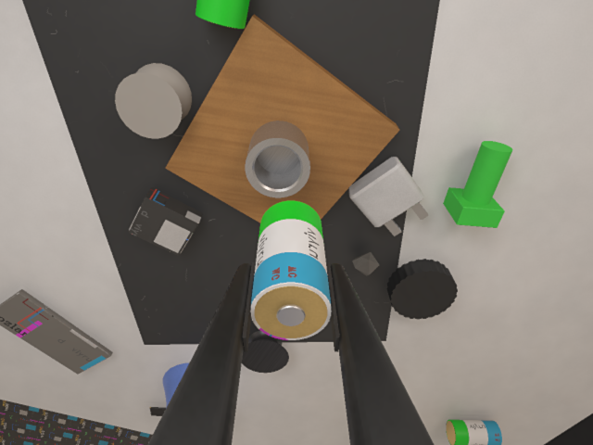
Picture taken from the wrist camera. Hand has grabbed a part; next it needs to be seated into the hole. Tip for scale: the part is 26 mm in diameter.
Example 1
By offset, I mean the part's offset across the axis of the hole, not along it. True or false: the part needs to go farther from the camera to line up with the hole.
True
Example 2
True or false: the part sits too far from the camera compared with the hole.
False
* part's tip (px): (290,226)
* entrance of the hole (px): (277,169)
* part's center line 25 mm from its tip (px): (290,264)
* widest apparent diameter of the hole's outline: 47 px
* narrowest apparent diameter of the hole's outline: 43 px
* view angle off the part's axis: 34°
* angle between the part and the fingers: 0°
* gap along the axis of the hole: 65.1 mm
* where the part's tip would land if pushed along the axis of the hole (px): (291,163)
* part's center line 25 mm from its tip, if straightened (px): (290,263)
